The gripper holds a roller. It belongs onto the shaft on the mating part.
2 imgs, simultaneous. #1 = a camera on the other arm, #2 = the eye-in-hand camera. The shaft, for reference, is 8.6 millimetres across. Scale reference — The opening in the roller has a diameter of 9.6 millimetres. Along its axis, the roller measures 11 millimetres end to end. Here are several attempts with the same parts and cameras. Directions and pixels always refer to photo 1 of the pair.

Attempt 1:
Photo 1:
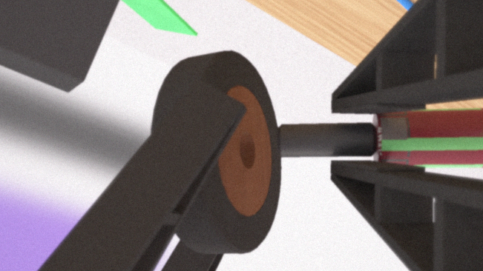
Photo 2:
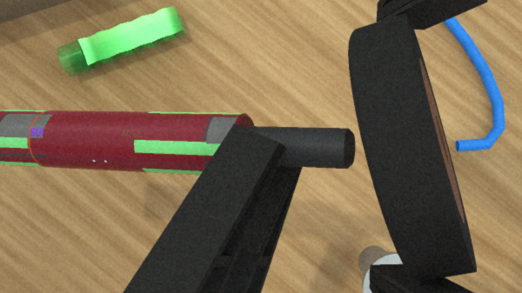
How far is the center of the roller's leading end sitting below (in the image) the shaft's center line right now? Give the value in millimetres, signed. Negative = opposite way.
2.3
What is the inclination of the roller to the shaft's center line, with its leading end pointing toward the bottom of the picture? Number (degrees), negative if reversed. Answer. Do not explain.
-4
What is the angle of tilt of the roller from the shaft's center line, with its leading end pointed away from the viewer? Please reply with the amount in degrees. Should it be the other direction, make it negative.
-15
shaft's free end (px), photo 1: (277, 140)
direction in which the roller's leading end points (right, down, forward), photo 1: [0.92, -0.09, -0.38]

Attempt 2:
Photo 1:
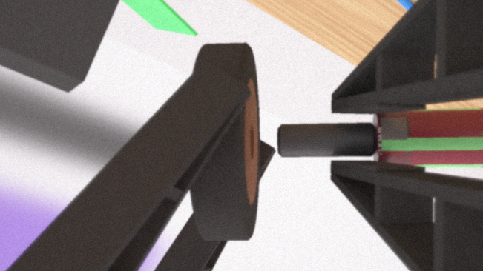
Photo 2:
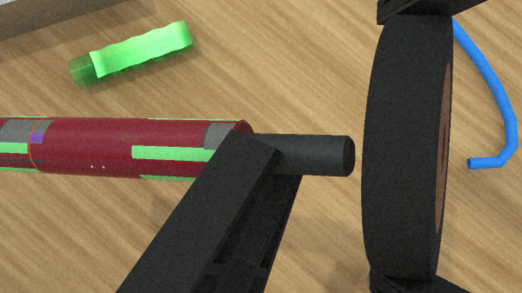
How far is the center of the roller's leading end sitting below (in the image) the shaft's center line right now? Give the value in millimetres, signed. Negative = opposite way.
0.1
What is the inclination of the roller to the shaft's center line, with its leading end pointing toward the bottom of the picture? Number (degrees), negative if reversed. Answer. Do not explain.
0
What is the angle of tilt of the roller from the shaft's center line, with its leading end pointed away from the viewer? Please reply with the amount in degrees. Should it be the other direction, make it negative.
2
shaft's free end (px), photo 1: (277, 140)
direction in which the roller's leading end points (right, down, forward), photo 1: [1.00, -0.01, -0.09]
